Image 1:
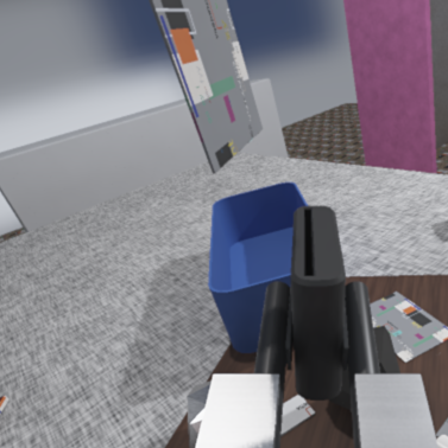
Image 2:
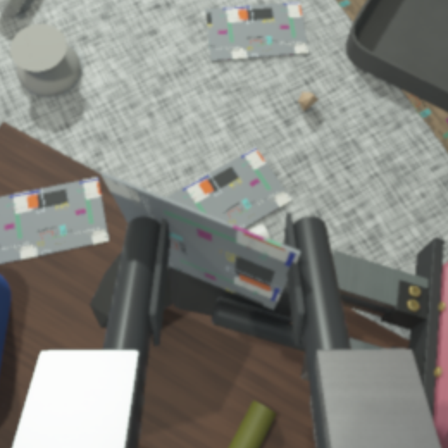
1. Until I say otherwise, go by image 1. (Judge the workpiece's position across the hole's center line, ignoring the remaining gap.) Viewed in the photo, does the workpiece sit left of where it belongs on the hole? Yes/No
Yes
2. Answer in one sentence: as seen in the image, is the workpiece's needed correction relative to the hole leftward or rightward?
Its needed correction is rightward.
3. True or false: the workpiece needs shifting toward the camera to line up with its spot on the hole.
True
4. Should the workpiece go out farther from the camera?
No
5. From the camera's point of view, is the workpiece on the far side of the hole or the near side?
The far side
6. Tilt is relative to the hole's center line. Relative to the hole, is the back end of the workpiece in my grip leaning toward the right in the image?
No
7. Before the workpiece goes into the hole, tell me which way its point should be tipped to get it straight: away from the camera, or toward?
Away
